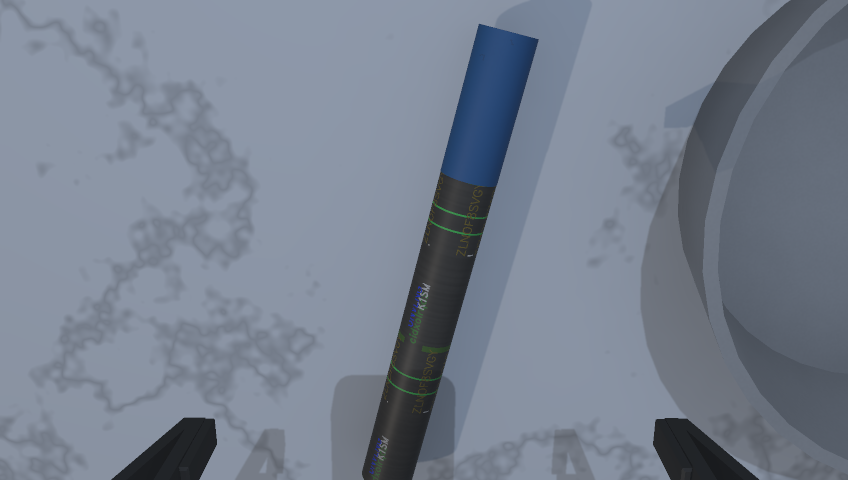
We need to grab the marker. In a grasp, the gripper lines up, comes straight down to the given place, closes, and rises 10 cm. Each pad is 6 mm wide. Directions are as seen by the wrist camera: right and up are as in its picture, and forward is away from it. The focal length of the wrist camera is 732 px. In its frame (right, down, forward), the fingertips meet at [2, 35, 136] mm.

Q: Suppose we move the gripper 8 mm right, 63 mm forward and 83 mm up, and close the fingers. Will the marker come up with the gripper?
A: Yes.

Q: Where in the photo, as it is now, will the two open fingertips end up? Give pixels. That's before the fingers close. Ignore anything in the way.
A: [312, 64] and [611, 62]
